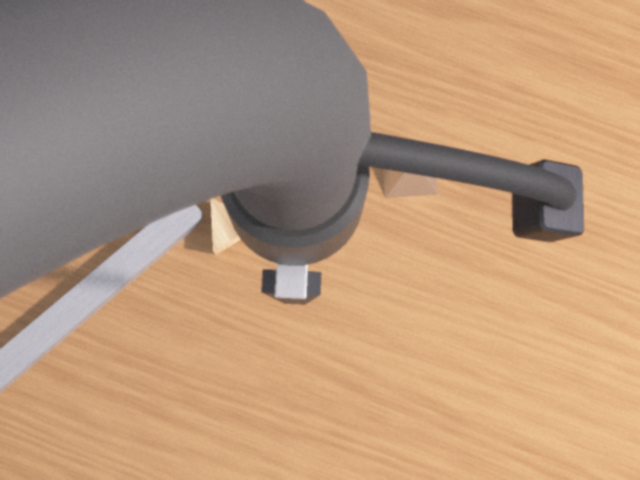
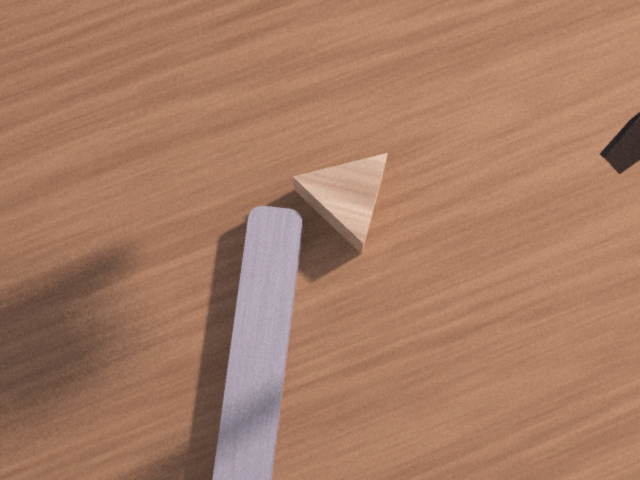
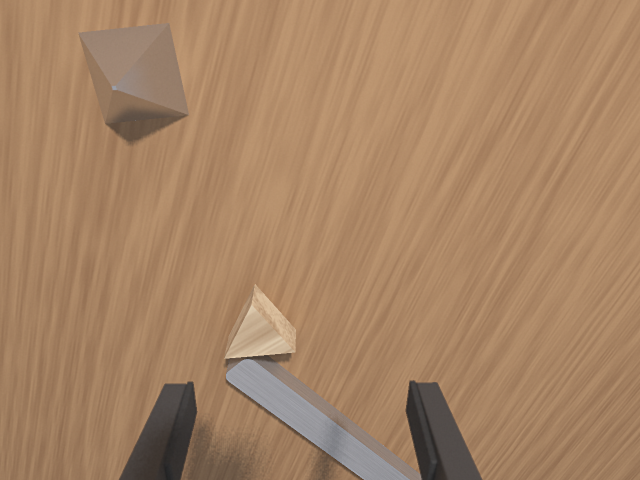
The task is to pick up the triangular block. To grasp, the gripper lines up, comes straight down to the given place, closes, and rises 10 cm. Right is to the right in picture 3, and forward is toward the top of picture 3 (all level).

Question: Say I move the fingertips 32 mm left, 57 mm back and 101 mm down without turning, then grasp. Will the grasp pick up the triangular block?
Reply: Yes

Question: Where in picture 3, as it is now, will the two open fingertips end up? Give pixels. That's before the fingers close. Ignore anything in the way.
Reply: (182, 336) and (304, 336)

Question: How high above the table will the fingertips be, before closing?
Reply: 10 mm

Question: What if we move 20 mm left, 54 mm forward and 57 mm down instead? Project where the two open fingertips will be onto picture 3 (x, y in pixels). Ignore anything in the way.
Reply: (151, 166) and (333, 168)

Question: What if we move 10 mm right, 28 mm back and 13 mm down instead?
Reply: (239, 427) and (421, 425)

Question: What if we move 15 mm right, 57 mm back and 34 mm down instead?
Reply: (261, 435) and (415, 434)

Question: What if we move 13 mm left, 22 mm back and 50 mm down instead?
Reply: (192, 347) and (349, 347)

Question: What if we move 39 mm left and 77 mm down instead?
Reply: (140, 268) and (288, 268)
